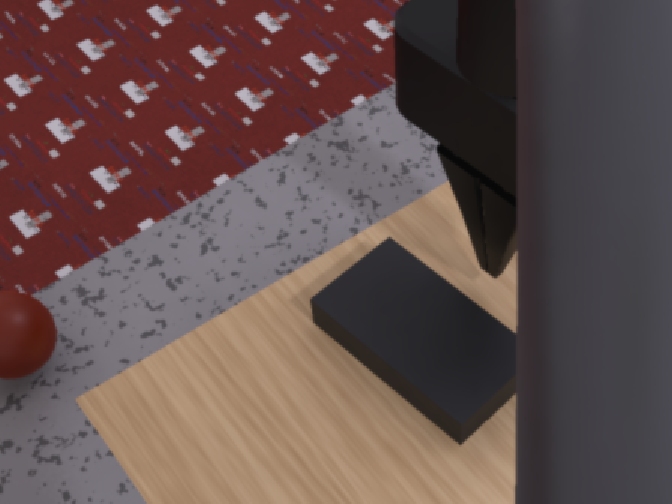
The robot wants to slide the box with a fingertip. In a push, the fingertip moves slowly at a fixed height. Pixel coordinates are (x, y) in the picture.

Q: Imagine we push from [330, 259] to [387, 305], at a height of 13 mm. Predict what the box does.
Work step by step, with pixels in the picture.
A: In the picture, it goes mostly right.
The center of mass is at [423, 336].
The push's line passes through the center of mass.
Pushing right, through the center of mass, slides it with almost no turn.
Answer: It slides along with almost no turn.
